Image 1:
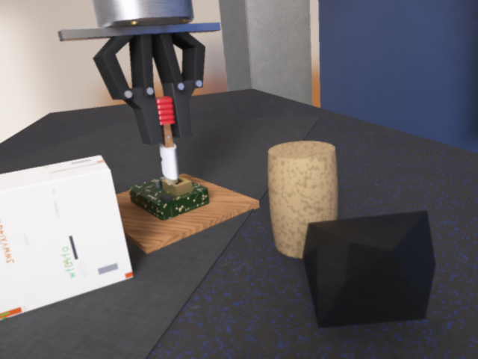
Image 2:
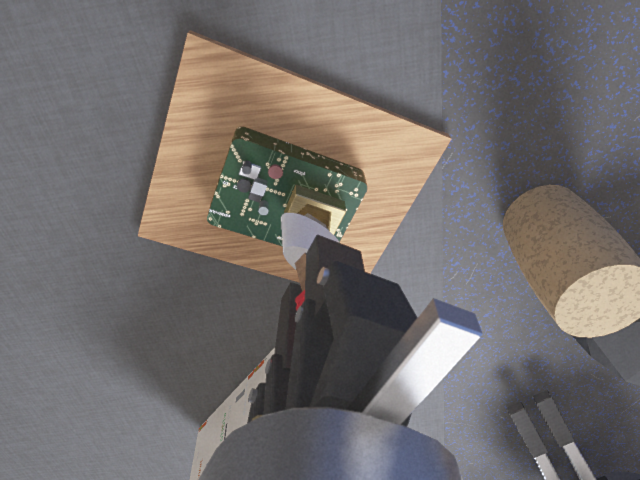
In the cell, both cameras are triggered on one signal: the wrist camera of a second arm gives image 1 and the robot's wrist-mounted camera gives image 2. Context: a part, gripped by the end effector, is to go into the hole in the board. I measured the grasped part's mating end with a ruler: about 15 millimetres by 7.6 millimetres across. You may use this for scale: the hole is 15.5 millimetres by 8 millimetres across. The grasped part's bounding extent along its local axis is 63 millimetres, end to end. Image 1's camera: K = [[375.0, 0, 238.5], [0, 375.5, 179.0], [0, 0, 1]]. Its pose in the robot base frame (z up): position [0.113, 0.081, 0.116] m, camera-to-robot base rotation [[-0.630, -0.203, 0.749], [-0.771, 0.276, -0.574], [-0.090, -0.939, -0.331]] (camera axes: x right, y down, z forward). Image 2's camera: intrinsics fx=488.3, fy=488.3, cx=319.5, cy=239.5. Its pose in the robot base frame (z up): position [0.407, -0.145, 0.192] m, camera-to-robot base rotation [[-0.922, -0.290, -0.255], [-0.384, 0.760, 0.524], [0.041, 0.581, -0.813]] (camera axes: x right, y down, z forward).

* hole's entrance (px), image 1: [176, 180]
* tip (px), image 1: [171, 181]
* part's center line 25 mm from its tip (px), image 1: [168, 150]
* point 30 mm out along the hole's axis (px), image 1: [170, 142]
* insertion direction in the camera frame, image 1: [0.09, 0.94, 0.33]
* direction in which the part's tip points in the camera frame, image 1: [0.04, 0.93, 0.35]
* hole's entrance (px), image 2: [314, 216]
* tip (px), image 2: [310, 224]
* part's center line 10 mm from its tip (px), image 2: [313, 238]
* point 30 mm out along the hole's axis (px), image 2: [317, 261]
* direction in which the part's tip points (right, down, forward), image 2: [-0.10, -0.58, 0.81]
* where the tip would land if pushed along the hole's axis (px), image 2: [310, 224]
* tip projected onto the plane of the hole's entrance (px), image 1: [171, 182]
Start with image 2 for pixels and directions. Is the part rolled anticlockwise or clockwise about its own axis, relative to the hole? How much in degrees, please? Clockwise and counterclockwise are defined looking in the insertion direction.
clockwise, 18°
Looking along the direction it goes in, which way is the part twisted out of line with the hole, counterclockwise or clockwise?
It's twisted 18° clockwise out of line.
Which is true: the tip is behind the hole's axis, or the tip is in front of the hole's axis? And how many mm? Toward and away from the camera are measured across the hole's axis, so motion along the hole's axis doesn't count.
behind, 3.7 mm
